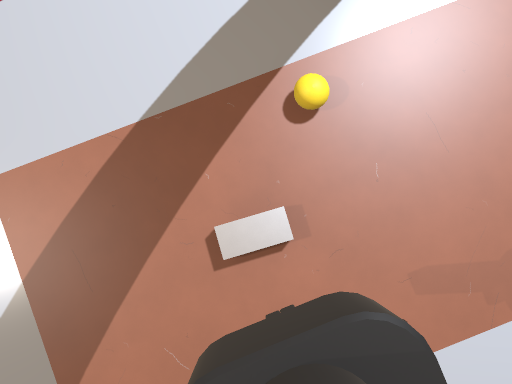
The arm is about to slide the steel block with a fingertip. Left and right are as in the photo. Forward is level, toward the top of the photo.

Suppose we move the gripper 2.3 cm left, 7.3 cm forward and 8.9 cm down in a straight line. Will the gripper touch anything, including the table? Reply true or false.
false
